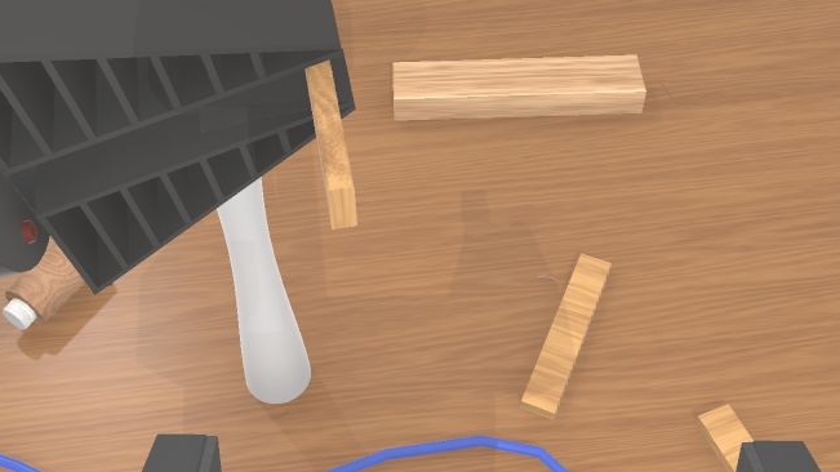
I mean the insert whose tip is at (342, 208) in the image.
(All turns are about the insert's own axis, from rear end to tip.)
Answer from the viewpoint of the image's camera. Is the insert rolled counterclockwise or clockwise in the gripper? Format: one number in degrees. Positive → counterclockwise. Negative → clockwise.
-6
